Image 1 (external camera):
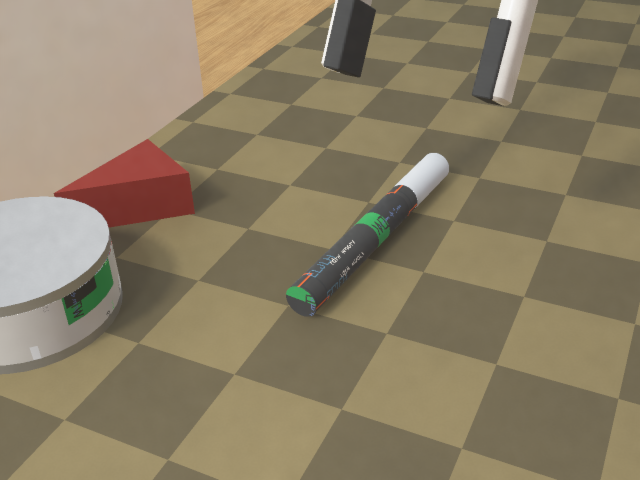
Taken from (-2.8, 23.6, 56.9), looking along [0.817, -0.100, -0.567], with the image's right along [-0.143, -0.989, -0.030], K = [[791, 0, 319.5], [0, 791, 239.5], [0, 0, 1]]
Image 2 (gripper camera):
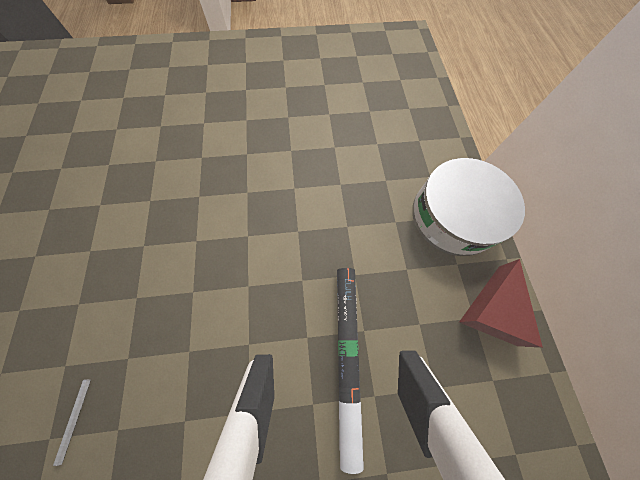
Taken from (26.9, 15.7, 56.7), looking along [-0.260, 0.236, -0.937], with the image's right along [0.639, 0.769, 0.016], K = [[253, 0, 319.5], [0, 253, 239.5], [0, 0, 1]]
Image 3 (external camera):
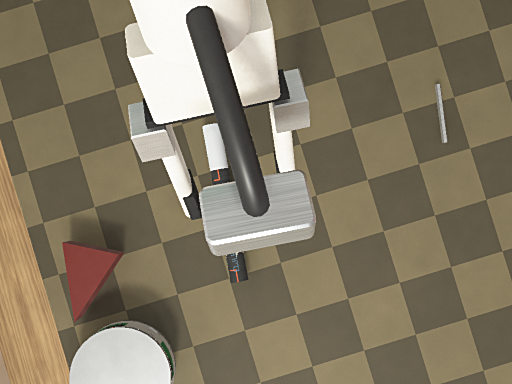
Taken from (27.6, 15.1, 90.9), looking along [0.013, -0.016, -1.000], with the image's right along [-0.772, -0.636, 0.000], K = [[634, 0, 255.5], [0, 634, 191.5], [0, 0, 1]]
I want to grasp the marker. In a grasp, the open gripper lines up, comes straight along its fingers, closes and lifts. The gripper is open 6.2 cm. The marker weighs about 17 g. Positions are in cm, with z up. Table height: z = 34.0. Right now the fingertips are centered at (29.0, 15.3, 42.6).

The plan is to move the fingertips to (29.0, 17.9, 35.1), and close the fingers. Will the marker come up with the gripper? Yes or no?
Yes
